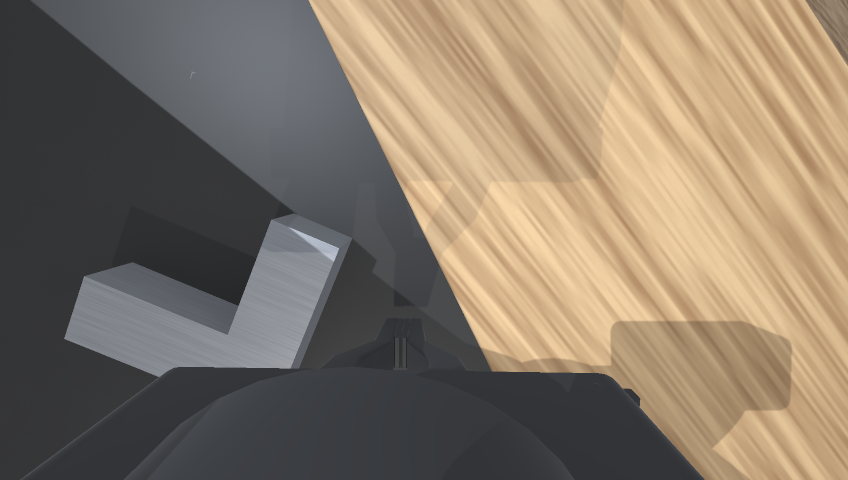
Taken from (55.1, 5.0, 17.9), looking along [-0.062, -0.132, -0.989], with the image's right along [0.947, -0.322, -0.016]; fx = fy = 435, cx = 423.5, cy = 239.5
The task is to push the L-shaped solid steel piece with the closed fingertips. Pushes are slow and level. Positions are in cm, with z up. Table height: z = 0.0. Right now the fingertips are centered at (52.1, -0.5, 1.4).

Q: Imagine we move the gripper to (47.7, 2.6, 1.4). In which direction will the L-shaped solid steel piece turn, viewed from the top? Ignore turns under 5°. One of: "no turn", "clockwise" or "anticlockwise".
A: anticlockwise
